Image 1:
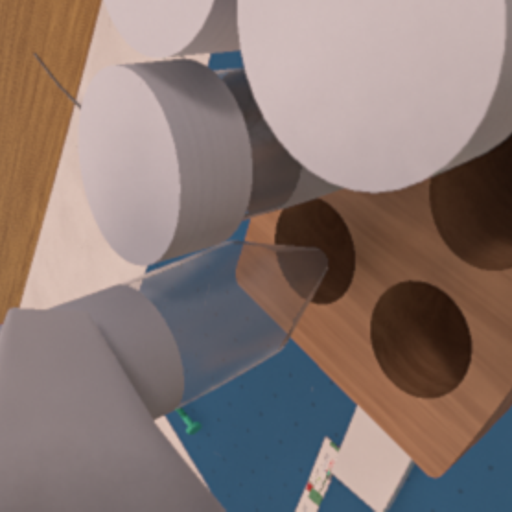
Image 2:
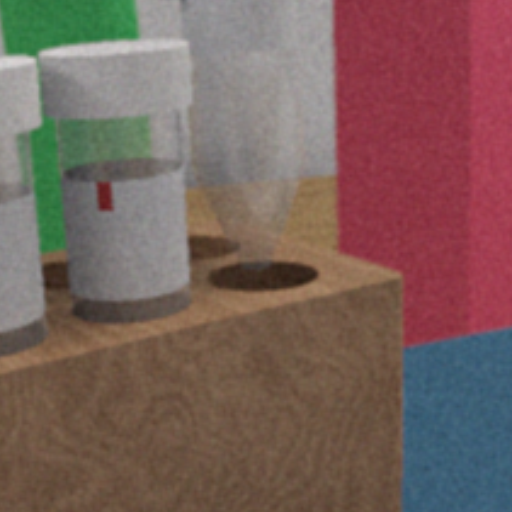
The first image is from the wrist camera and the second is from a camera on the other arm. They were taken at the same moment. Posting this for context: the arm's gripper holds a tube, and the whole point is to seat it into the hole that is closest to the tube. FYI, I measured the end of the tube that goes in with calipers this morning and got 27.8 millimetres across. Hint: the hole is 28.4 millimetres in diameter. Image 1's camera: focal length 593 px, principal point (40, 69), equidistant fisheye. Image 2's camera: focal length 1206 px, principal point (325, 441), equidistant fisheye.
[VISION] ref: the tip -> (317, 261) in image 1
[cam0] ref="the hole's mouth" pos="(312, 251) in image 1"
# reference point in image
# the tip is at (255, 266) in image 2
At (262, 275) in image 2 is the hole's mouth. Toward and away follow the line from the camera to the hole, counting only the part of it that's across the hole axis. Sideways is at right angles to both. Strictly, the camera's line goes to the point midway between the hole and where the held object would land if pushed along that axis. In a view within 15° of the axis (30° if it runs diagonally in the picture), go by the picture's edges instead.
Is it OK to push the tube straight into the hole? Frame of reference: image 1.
No. Tilt the tube's rear end 5° toward the top of the picture and 2° to the far side, pivoting on its tip. Move the tube 2.9 mm toward the top of the picture and 2.0 mm to the far side. Then push it straight in.
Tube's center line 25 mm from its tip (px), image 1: (245, 299)
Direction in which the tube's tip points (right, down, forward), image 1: [0.89, -0.14, 0.43]
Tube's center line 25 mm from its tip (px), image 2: (248, 167)
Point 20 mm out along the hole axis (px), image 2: (259, 197)
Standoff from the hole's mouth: 1.6 mm
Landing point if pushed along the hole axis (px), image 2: (255, 272)
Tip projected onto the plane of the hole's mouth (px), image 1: (321, 259)
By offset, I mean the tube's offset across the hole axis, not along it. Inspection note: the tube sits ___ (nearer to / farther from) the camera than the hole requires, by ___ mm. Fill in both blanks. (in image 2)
Farther from, 3.1 mm
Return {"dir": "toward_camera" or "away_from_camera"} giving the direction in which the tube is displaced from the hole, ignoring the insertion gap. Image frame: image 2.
{"dir": "away_from_camera"}
